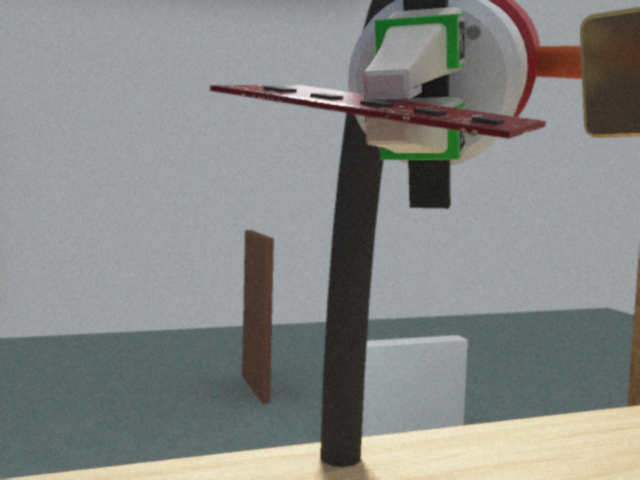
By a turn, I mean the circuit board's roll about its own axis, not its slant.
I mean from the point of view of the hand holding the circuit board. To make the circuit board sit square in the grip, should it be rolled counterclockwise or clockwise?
Clockwise

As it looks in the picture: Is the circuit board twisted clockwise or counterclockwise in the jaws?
Clockwise

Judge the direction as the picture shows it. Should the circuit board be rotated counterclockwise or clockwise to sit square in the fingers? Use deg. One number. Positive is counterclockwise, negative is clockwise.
8.6

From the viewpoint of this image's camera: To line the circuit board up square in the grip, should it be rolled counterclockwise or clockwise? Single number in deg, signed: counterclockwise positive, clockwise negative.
8.6
